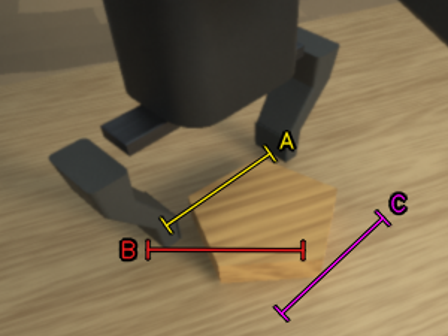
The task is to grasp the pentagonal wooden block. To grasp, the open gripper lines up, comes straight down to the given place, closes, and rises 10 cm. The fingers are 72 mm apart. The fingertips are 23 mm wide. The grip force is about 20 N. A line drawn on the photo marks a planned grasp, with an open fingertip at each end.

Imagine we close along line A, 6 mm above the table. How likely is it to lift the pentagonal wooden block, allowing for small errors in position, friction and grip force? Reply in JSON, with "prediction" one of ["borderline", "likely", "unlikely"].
{"prediction": "likely"}
